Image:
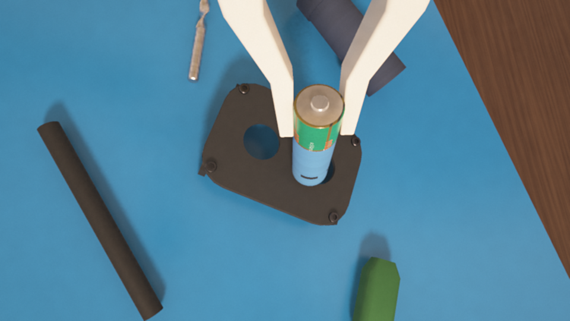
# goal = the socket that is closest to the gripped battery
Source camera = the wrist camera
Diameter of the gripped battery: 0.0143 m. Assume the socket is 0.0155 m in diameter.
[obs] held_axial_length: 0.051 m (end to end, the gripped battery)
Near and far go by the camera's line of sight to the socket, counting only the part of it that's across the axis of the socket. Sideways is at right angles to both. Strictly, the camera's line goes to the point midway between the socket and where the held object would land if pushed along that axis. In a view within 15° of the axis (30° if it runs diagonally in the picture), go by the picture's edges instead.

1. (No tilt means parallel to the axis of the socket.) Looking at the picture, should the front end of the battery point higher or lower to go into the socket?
higher

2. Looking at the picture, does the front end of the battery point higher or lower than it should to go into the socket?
lower

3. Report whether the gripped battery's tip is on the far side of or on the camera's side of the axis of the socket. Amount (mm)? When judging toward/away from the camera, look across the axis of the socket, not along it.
Camera's side, 5.6 mm

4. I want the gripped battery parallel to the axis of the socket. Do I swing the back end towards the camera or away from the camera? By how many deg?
Away, 12°

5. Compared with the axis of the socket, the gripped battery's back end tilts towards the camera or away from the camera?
Towards
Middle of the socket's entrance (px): (318, 166)
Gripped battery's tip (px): (309, 169)
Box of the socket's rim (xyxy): [301, 148, 335, 184]
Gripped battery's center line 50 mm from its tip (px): (319, 104)
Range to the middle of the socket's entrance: 14.6 cm
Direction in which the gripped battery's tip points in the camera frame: [0.01, 0.38, 0.92]
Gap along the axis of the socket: 2.5 mm
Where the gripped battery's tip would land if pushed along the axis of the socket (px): (307, 170)
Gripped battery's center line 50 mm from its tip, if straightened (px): (377, 136)
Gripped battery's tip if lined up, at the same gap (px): (321, 165)
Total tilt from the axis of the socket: 21°
